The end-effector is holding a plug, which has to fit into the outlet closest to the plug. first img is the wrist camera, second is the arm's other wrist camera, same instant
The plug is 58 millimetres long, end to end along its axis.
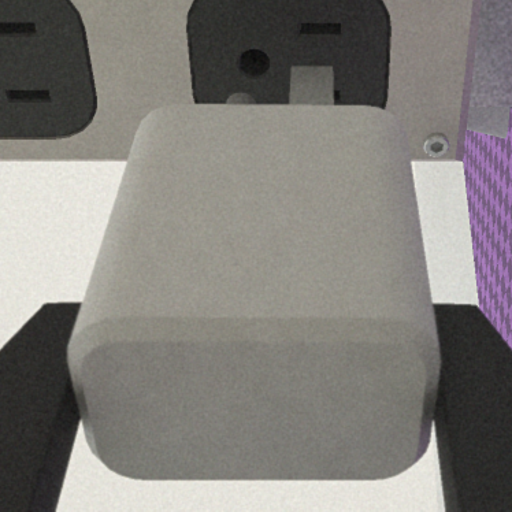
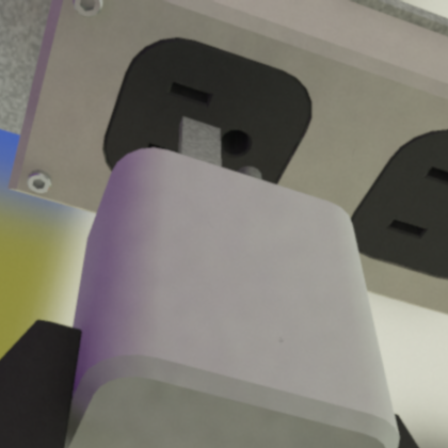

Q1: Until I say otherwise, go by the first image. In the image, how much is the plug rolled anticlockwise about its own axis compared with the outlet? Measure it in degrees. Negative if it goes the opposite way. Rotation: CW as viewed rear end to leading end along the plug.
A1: -1
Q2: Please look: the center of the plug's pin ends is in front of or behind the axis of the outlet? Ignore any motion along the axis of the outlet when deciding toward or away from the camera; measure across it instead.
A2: behind
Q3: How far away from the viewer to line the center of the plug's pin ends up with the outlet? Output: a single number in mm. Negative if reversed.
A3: -1
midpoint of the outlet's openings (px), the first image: (289, 63)
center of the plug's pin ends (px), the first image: (279, 104)
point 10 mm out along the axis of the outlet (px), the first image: (287, 95)
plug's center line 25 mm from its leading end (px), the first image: (271, 206)
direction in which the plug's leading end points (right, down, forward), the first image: [-0.01, -0.55, 0.83]
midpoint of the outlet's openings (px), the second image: (204, 133)
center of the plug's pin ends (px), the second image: (214, 166)
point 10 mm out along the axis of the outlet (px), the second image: (204, 166)
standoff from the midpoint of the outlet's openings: 11 mm
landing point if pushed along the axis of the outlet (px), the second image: (213, 131)
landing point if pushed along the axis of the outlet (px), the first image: (281, 69)
